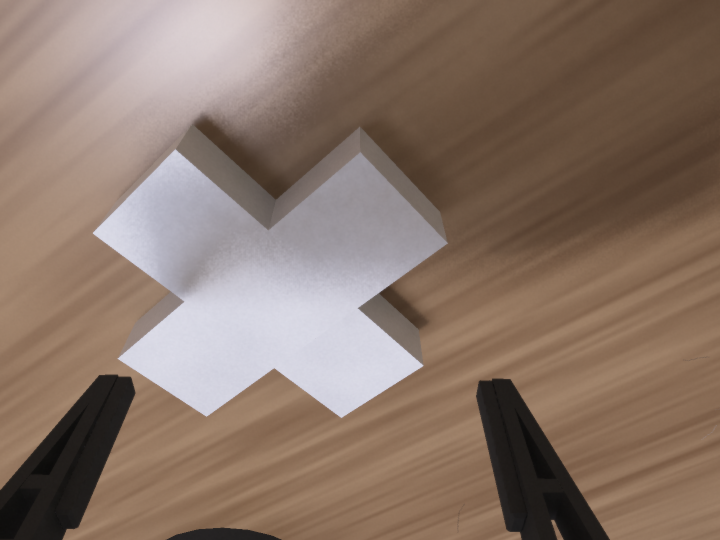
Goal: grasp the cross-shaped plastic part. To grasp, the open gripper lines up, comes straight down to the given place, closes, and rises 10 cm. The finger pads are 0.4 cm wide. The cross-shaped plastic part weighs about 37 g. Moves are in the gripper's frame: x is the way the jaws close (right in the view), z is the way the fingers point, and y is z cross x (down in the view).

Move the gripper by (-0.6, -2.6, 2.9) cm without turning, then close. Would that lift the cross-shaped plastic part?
No

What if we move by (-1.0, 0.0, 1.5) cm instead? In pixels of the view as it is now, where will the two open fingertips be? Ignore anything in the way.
(107, 330) and (415, 333)

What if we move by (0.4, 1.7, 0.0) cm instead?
(171, 444) and (486, 447)
